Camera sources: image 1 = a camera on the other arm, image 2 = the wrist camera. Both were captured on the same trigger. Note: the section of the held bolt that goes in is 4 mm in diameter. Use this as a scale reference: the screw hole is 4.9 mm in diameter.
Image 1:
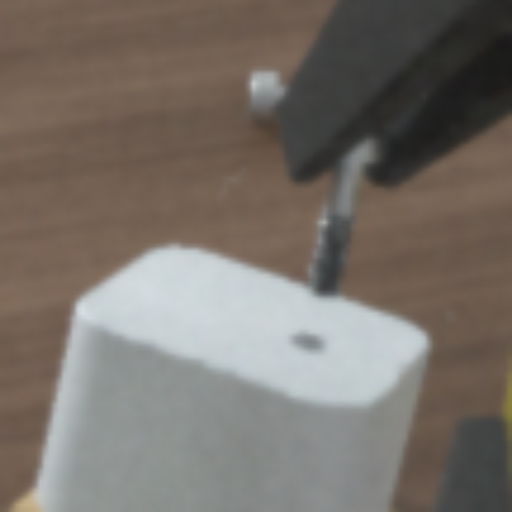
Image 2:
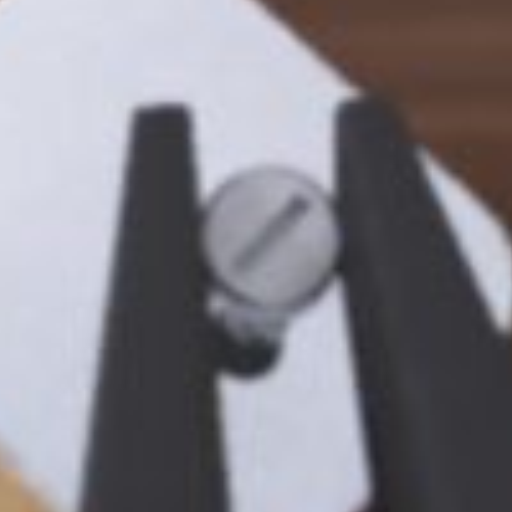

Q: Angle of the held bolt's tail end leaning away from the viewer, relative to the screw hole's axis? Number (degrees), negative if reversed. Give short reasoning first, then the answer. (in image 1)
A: Tip at [323, 293]
10 mm back along its center line: [340, 210]
If it were straight, that would be at [343, 212]
The difference has a component of 1.9 px away from the viewer
At about 2.99 px/mm, that's 1.9 / 2.99 = 0.6 mm
Its tail end leans asin(0.6 / 10) = 3° that way, so its tip points toward the viewer
Final answer: 3

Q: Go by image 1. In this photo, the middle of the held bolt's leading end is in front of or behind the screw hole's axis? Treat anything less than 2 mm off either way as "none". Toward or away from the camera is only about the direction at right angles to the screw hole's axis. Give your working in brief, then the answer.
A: Tip at [323, 293], screw hole at [311, 342]
Gap along the axis ≈ 5.8 mm
Pushed straight in, it lands at [312, 339]
Its miss has a component of 3.5 px away from the viewer
Scale that way ≈ 3.41 px/mm
Offset = 3.5 / 3.41 = 1.0 mm
Final answer: none
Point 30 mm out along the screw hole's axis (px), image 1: [370, 98]
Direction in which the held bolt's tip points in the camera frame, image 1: [-0.21, 0.96, 0.18]
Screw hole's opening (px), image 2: [244, 339]
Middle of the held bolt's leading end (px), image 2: [257, 312]
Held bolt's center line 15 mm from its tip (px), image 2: [267, 258]
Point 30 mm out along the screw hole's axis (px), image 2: [268, 274]
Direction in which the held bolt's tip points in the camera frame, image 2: [0.01, 0.41, 0.91]
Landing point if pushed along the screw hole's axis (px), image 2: [253, 324]
